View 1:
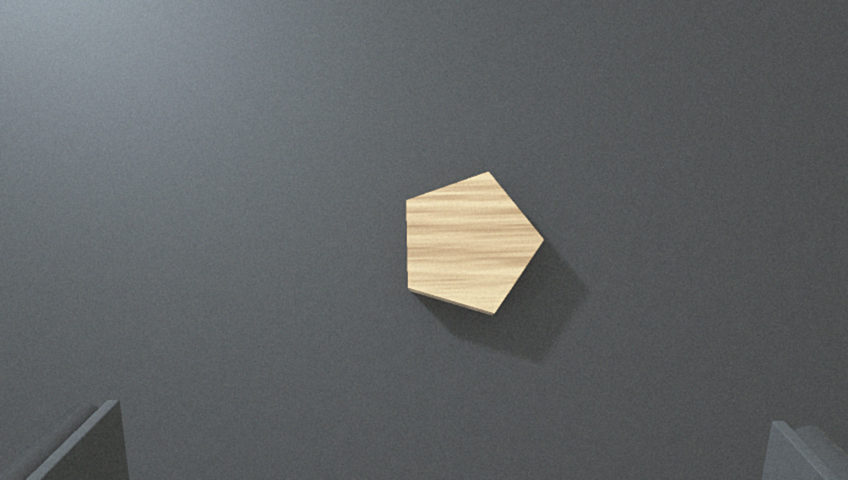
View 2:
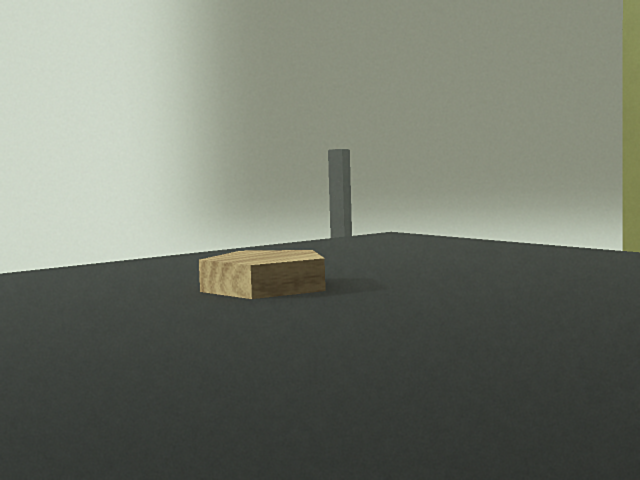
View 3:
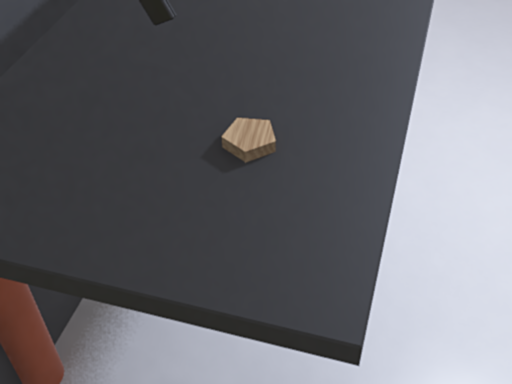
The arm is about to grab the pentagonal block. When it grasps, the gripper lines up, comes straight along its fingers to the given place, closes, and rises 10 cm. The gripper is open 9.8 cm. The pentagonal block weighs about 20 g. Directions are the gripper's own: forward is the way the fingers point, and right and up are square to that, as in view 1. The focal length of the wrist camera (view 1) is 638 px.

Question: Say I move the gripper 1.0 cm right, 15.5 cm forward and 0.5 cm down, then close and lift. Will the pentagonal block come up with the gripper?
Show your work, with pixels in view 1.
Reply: Open fingertips: [345, 238] and [596, 244]
Their height above the table: 2.4 cm
Way in: clear.
Between the pads: nothing. They close 0.5 cm short of it.
Answer: No
